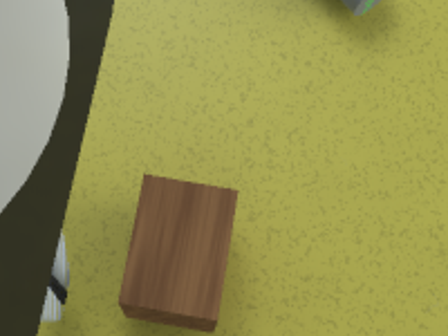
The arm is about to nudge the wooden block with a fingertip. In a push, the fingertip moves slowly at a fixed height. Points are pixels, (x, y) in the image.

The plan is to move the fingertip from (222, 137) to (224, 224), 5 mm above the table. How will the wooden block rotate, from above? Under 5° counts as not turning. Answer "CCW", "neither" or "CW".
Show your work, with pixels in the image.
In the image, it goes mostly down.
The center of mass is at (179, 256). Projected to the push's height, it's at (179, 262).
The push's line passes right of the center of mass.
Pushing down, right of the center of mass, turns it clockwise.
Answer: CW
